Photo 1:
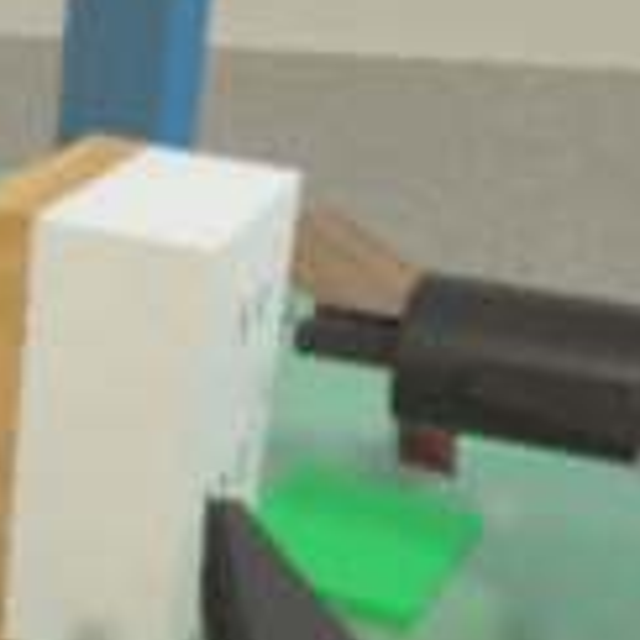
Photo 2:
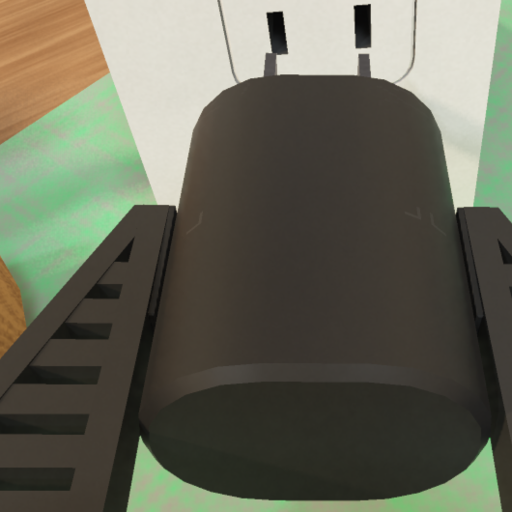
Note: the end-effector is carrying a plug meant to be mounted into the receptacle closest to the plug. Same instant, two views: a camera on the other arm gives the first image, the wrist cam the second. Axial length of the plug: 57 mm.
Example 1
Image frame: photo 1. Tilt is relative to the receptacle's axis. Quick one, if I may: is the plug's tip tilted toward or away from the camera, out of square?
Away
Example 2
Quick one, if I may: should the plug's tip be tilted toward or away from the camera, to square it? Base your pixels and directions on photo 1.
Toward
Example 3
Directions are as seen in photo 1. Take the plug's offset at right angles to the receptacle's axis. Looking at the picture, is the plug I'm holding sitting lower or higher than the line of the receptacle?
lower
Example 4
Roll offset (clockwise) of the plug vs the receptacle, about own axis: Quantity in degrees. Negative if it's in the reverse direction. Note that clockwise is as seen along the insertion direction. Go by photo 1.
5
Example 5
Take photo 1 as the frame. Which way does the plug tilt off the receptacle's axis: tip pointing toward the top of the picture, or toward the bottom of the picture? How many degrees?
Down, 1 deg
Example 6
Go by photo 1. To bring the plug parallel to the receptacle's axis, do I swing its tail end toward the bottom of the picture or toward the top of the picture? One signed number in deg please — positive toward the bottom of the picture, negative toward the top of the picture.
1
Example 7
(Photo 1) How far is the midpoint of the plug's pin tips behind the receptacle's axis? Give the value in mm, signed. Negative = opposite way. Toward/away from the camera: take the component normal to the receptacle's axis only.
-0.4
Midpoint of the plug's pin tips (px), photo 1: x=303, y=326
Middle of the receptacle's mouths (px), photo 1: x=253, y=312
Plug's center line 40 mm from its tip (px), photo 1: x=542, y=368
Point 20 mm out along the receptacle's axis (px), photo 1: x=367, y=334
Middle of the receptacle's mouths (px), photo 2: x=320, y=30
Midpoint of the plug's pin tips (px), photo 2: x=317, y=71
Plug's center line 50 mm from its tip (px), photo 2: x=315, y=377
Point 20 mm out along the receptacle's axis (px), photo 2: x=324, y=116
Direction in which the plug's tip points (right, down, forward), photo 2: [0.00, -0.75, 0.66]
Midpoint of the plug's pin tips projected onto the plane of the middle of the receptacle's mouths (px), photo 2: x=315, y=34
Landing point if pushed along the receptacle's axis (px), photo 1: x=251, y=316
